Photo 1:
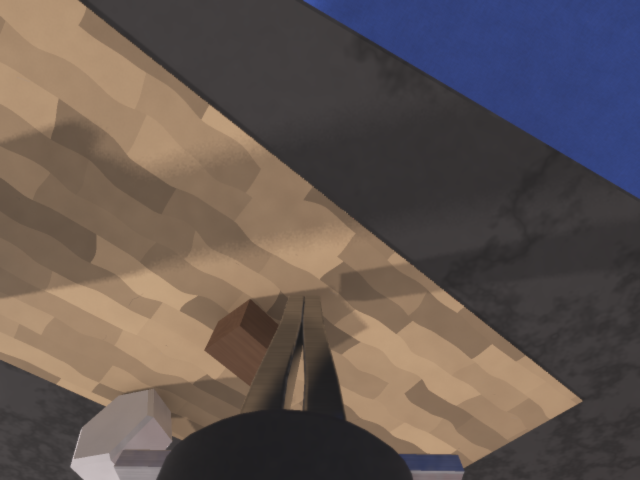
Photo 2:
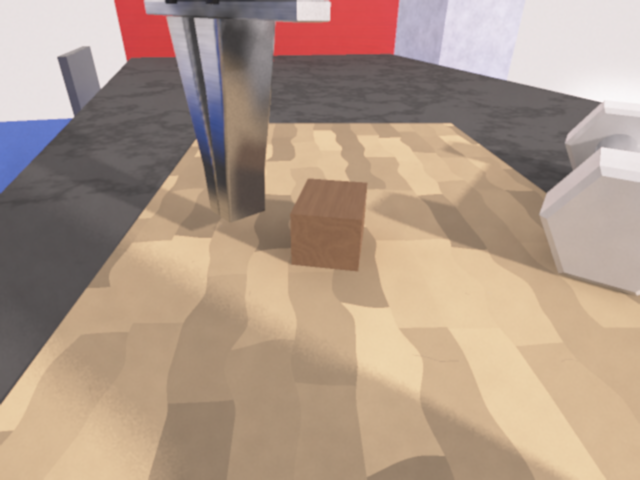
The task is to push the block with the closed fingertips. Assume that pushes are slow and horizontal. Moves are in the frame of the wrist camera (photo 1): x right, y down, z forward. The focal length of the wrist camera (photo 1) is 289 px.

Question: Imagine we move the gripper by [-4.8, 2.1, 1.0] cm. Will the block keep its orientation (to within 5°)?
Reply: No

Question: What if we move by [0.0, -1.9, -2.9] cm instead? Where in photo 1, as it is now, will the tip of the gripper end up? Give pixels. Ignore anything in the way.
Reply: [301, 287]

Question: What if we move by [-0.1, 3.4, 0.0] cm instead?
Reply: [303, 363]

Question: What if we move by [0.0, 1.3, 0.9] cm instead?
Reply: [305, 325]
